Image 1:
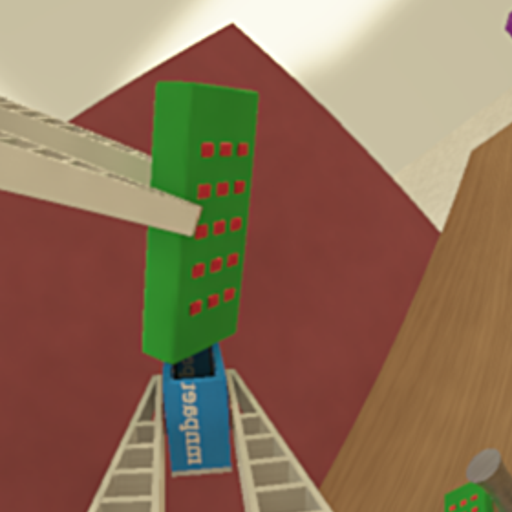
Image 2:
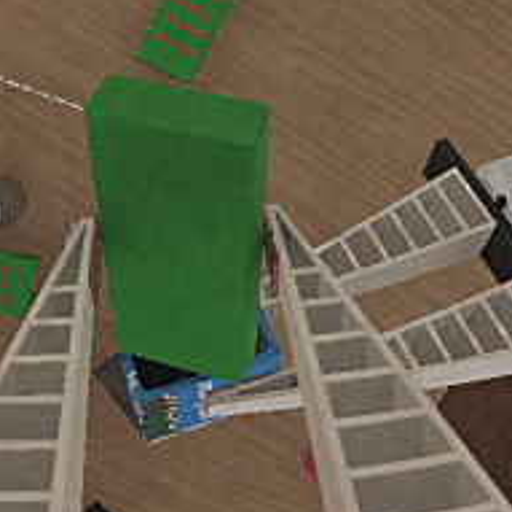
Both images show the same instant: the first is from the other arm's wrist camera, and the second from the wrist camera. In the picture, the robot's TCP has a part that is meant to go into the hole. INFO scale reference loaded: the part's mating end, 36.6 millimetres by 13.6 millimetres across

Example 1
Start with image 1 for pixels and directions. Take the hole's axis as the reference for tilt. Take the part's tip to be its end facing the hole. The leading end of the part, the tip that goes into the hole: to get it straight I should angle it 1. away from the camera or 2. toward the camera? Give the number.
2
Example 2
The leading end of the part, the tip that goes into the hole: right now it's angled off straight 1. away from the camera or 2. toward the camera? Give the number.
1
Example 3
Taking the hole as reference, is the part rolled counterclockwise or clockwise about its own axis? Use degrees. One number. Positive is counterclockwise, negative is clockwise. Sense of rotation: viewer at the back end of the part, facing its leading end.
-40
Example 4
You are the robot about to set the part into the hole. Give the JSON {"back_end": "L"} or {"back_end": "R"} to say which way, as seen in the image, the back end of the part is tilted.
{"back_end": "R"}
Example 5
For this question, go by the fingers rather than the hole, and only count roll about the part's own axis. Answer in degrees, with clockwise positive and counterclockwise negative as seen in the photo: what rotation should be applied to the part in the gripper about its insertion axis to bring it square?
-23°
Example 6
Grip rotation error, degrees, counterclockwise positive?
-23°
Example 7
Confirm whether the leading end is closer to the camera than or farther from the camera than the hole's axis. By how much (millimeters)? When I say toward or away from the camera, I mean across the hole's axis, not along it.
4 mm farther
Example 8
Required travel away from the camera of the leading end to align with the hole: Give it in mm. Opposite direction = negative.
-4
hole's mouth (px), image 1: [192, 355]
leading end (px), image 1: [191, 342]
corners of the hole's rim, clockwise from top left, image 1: [171, 337], [210, 334], [218, 376], [170, 380]
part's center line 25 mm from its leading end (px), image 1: [197, 272]
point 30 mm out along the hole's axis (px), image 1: [185, 267]
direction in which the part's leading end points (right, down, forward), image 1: [-0.07, 0.95, 0.31]
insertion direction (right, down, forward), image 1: [0.08, 0.97, 0.25]
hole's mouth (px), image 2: [199, 350]
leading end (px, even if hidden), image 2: [186, 349]
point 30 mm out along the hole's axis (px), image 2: [196, 297]
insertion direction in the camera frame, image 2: [0.05, 0.72, 0.69]
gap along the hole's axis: 3 mm
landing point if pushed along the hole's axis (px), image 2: [186, 354]
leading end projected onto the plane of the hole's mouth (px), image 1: [192, 350]
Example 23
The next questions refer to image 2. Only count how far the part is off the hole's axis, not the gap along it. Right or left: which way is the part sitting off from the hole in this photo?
left
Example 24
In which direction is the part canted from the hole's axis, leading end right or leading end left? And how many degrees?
1° left
